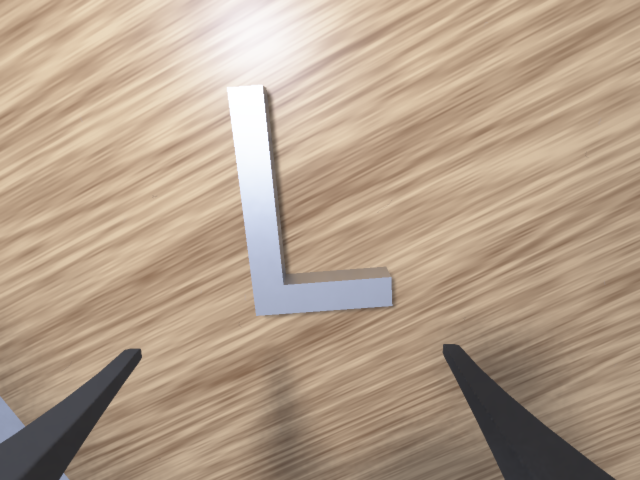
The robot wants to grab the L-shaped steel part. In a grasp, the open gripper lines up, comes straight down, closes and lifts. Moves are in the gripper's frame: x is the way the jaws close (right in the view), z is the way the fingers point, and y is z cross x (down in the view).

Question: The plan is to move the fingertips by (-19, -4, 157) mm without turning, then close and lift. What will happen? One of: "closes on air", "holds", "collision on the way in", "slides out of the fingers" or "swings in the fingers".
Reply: closes on air

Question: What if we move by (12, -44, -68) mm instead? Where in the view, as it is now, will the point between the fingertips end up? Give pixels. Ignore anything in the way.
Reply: (335, 324)

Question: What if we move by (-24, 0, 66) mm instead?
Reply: (250, 283)

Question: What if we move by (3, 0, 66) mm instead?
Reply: (305, 282)

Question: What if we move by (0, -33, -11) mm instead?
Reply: (286, 271)
